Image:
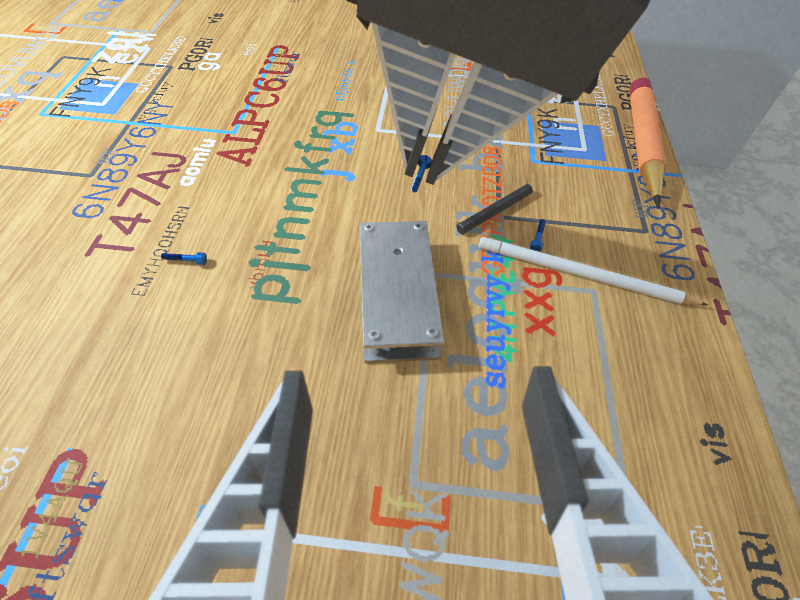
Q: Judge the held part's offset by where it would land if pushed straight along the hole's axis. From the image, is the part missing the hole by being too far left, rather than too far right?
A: No
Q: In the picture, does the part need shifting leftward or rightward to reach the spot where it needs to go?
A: It needs shifting leftward.
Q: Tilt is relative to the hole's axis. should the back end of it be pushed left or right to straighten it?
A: left
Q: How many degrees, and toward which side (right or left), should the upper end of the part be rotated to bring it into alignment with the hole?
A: 12.2° to the left
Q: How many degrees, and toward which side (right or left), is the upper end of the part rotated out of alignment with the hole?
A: 12.2° to the right
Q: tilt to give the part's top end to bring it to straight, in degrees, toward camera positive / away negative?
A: -3.0°
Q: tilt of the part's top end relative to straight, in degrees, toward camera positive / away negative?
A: +3.0°
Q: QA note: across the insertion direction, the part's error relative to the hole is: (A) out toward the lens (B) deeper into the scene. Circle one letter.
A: B
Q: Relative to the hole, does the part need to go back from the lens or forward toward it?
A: Forward toward the lens, 43.9 mm.
